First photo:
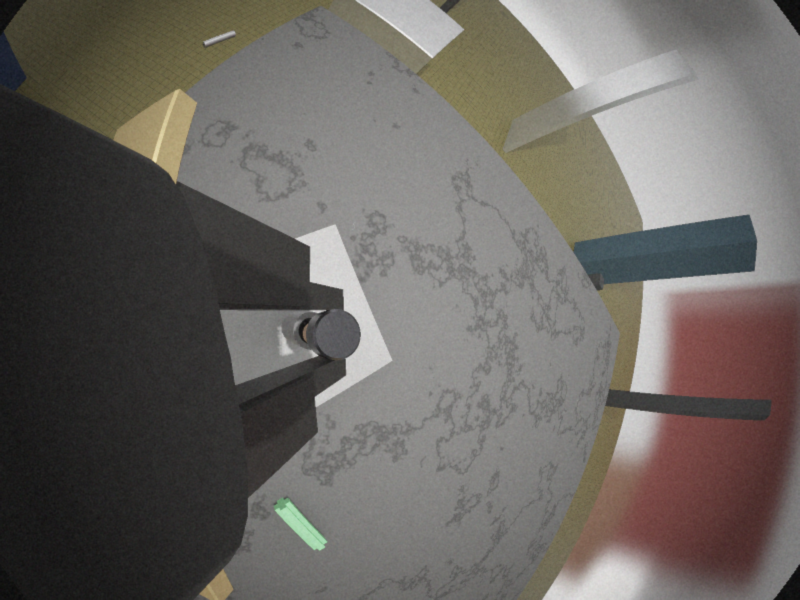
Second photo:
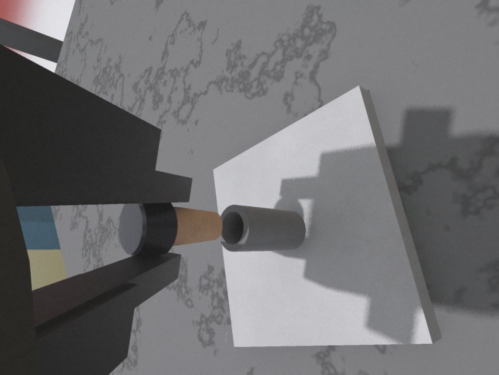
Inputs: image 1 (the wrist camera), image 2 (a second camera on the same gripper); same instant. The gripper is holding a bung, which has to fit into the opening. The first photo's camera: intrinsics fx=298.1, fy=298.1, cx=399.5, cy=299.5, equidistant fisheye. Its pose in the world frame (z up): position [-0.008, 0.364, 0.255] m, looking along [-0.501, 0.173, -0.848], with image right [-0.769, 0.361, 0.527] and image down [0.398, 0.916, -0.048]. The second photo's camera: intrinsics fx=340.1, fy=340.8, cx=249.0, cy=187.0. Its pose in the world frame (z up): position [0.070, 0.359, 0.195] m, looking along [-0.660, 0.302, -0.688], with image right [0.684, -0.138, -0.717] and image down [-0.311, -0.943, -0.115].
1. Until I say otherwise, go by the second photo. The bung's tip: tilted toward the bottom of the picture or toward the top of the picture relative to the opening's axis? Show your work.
Tip at (213,225)
30 mm back along its center line: (148,226)
If it were straight, that would be at (149,222)
The difference has a component of 3.5 px toward the bottom of the picture
At about 2.76 px/mm, that's 3.5 / 2.76 = 1.3 mm
Its back end leans asin(1.3 / 30) = 2° that way, so its tip points toward the top of the picture
Answer: up
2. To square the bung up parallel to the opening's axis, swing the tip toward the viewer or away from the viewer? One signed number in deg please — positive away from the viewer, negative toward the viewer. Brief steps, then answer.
Tip at (213,225)
30 mm back along its center line: (148,226)
If it were straight, that would be at (149,222)
The difference has a component of 0.4 px away from the viewer
At about 1.32 px/mm, that's 0.4 / 1.32 = 0.3 mm
Its back end leans asin(0.3 / 30) = 1° that way, so its tip points toward the viewer
Answer: 1
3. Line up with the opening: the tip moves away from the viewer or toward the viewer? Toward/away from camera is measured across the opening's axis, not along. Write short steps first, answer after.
The second photo: tip at (213,225), opening at (232,227)
The first photo: tip at (314,333), opening at (311,330)
Let g be the gap along the axis, d the offset away from the second photo's camera, and s the offset downward in the second photo
s ≈ -0.5 mm
In the second photo it looks 7.9 mm out along the axis: 0.75 g + 0.66 d = 7.9
In the first photo it looks 1.5 mm out along the axis: 0.26 g + 0.9 d - 0.34 s = 1.5
Solving: g = 12.4 mm, d = -2.1 mm
Answer: away
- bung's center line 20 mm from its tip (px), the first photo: (325,334)
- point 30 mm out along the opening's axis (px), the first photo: (328,333)
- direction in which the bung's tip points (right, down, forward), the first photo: [-0.53, 0.09, 0.84]
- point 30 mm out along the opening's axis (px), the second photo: (175,225)
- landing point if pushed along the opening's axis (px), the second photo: (235,227)
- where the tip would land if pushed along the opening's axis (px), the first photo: (308,332)
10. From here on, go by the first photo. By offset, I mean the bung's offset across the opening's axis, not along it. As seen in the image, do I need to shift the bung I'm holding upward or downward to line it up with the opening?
upward
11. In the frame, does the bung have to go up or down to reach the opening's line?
It has to go up in the frame.
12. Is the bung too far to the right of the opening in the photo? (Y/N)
N
